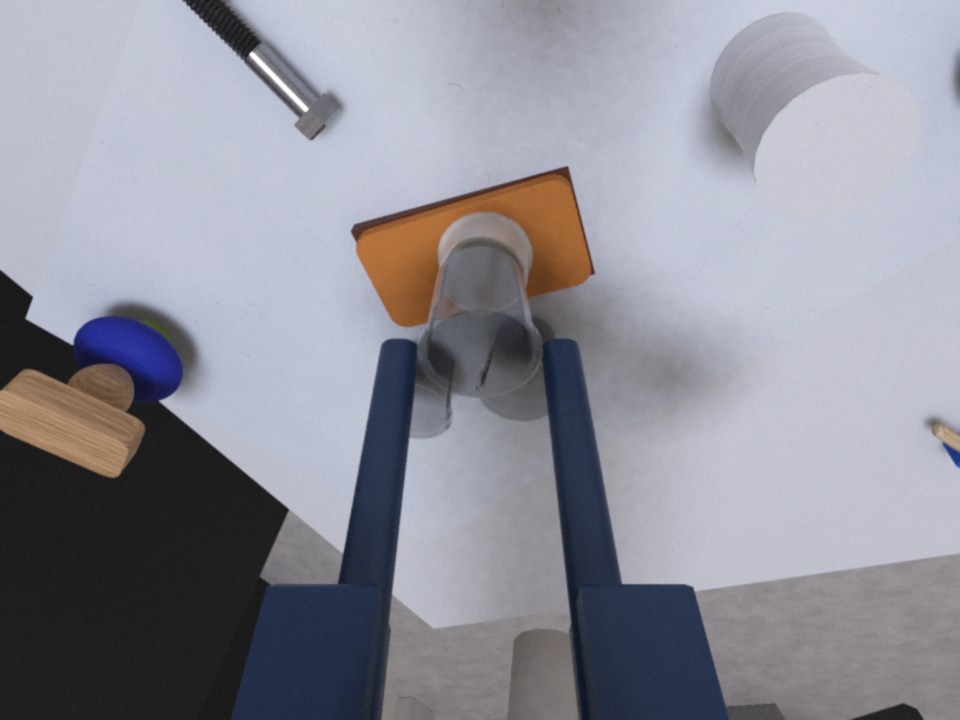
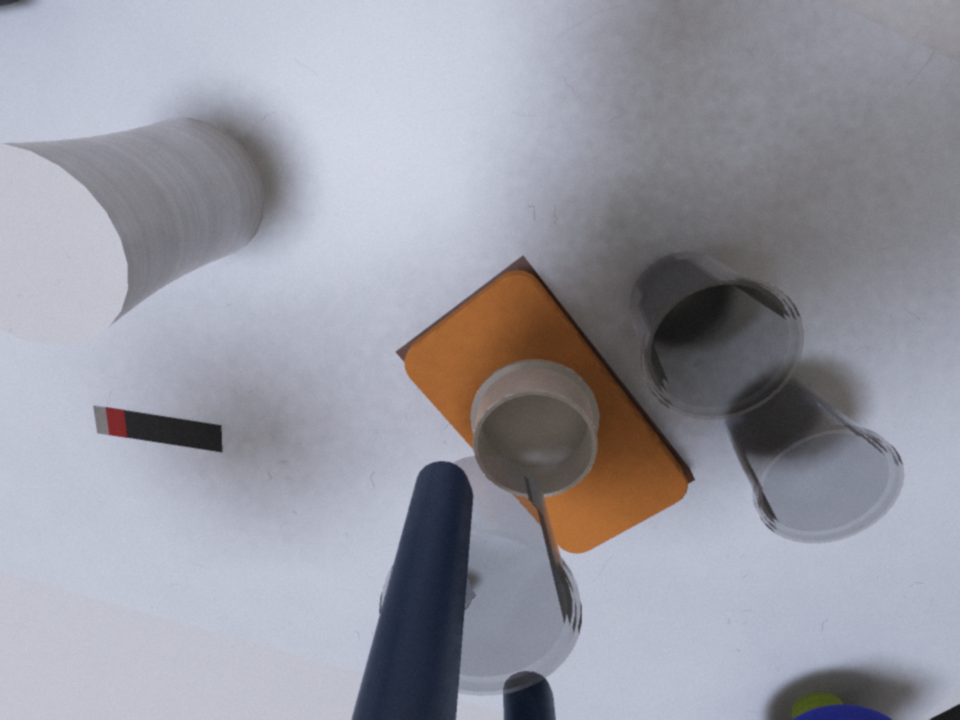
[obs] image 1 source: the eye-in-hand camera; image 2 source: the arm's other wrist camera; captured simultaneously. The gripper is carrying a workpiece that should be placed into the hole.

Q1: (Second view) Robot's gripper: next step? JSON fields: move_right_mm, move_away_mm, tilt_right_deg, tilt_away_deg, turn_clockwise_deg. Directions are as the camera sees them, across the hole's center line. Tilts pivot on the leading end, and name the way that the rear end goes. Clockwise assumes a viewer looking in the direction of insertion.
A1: {"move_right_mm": 11.7, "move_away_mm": -4.1, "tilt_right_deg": -3, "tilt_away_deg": 5, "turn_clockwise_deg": 0}
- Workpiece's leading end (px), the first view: [480, 283]
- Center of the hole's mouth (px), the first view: [482, 277]
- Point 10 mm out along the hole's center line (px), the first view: [481, 291]
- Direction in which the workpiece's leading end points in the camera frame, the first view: [0.00, -0.70, 0.72]
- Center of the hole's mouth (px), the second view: [534, 446]
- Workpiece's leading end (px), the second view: [484, 510]
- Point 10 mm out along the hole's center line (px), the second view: [534, 466]
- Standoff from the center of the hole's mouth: 24 mm
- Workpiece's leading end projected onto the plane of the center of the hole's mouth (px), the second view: [491, 456]
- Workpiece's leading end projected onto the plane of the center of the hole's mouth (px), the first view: [483, 248]
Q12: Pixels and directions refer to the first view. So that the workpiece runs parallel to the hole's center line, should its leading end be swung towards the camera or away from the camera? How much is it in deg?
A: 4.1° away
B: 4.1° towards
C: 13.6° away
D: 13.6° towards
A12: A
